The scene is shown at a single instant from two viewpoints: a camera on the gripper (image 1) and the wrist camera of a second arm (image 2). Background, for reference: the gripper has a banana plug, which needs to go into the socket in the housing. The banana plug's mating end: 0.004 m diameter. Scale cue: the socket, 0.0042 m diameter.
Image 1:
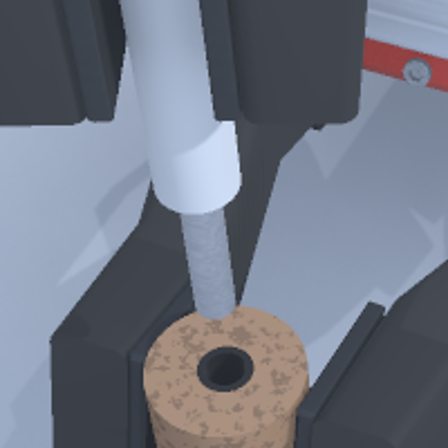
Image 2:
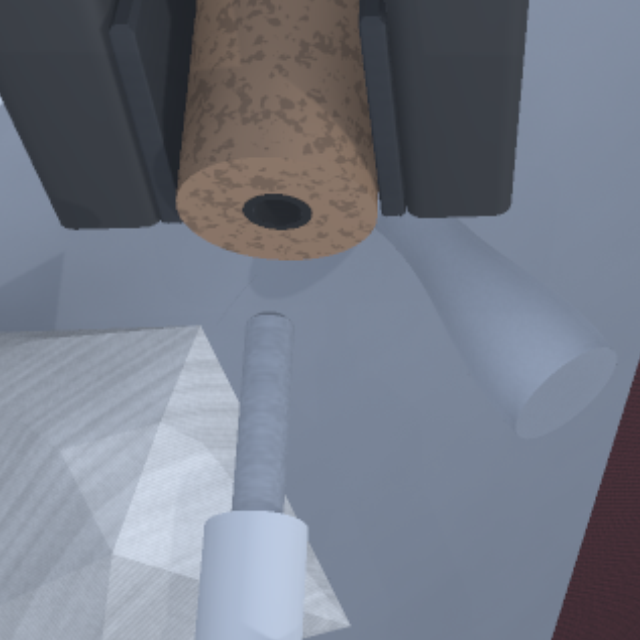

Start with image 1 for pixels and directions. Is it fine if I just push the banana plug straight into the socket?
Yes. It's lined up and straight, so guide it straight in.
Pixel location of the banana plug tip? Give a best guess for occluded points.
x=216, y=307
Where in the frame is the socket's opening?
x=225, y=369
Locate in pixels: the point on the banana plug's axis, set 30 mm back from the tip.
x=182, y=84
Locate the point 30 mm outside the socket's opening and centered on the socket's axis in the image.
x=195, y=167
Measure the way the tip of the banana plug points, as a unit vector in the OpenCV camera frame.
[0.01, 0.66, 0.75]
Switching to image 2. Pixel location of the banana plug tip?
x=270, y=319
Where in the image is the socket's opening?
x=277, y=211
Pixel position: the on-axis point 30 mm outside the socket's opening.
x=254, y=548
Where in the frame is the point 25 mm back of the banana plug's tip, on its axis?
x=250, y=616
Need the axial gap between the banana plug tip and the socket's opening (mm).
10 mm
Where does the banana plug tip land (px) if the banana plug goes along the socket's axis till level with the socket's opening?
x=278, y=212
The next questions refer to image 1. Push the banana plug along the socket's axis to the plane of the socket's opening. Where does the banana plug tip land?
x=225, y=369
